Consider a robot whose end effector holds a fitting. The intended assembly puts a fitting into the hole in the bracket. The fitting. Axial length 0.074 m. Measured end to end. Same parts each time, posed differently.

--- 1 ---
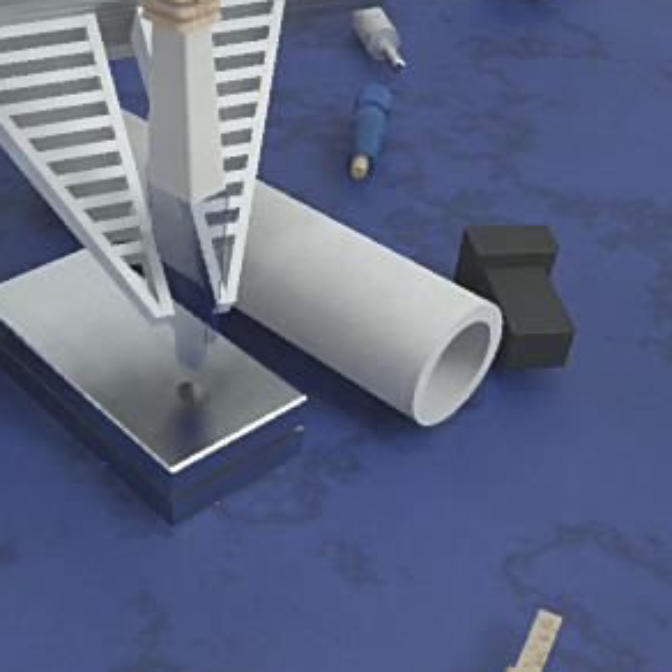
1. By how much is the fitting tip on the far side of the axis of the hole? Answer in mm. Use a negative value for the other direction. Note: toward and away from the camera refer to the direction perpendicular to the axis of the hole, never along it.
2
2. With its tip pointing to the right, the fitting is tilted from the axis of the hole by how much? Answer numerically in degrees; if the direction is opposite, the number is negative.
1
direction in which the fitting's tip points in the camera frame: [0.03, 0.70, 0.71]
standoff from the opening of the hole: 6 mm

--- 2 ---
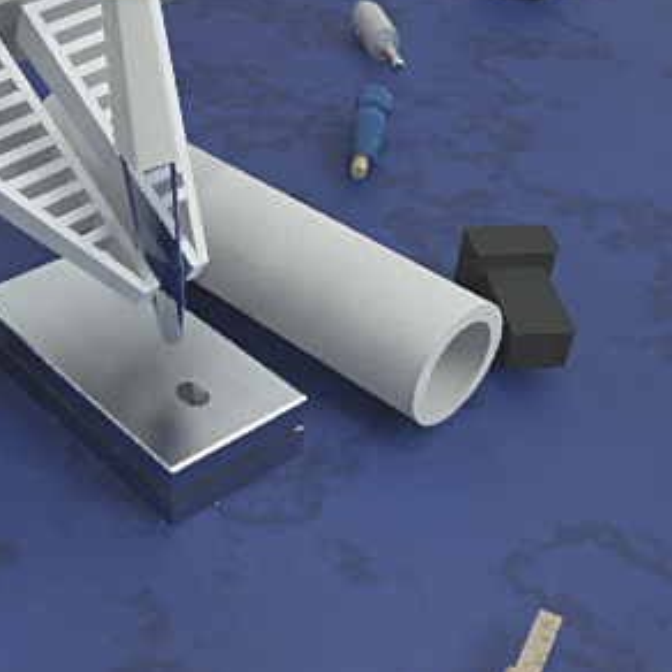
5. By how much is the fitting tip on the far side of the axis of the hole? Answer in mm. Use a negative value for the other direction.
5
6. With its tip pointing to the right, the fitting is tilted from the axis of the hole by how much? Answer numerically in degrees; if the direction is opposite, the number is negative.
6
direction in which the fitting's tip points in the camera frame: [0.11, 0.70, 0.70]
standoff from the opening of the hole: 10 mm

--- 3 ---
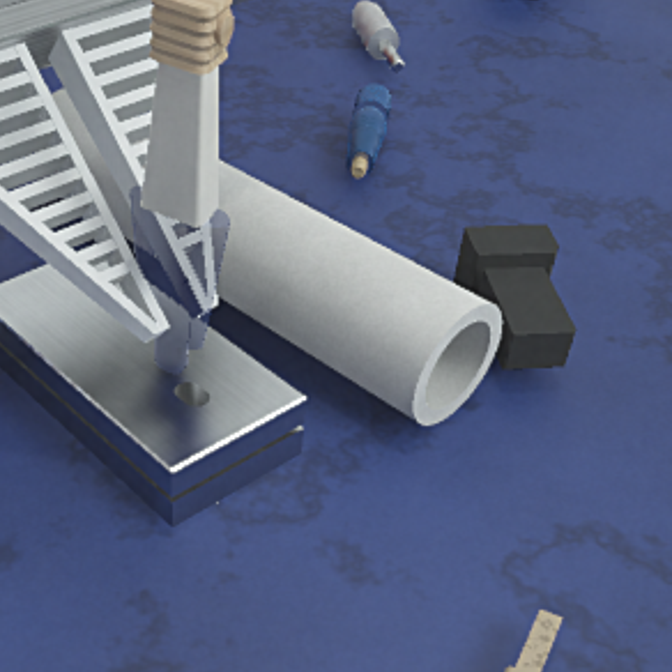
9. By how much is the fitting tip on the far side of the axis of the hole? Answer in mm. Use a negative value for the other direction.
8
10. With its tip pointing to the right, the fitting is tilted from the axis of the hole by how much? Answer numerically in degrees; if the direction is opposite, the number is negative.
-3
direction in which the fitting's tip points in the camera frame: [-0.05, 0.64, 0.77]
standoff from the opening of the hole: 0 mm
